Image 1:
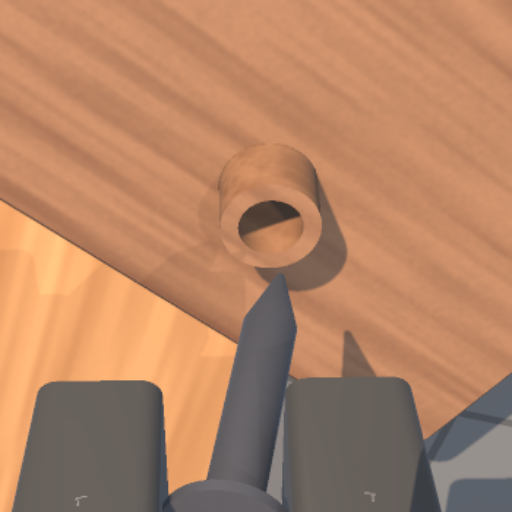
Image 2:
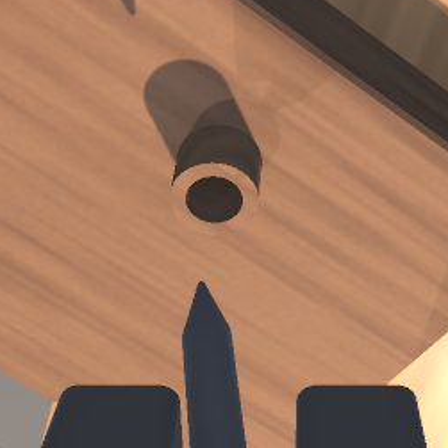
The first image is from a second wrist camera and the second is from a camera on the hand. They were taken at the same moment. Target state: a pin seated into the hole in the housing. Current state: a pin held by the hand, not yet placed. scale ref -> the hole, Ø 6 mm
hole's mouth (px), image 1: (270, 227)
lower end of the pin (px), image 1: (280, 276)
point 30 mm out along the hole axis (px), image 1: (285, 465)
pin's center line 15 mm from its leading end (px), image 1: (255, 396)
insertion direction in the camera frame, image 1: [0.00, -0.69, 0.73]
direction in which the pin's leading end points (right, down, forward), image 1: [0.17, -0.68, 0.71]
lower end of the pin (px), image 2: (201, 283)
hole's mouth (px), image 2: (214, 199)
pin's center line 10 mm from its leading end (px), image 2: (209, 364)
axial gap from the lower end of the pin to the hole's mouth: 9.8 mm
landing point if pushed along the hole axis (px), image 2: (210, 216)
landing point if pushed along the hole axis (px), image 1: (276, 208)
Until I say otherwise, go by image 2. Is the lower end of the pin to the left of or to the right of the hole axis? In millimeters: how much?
0.1 mm left
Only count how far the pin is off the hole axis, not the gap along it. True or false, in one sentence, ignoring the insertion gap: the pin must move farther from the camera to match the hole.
False, it must not move farther from the camera.
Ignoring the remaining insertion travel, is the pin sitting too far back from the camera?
Yes.
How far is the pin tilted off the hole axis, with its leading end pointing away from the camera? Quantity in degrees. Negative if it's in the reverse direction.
+2
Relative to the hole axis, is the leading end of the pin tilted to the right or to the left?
left
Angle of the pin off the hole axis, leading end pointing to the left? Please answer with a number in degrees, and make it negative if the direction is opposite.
+10
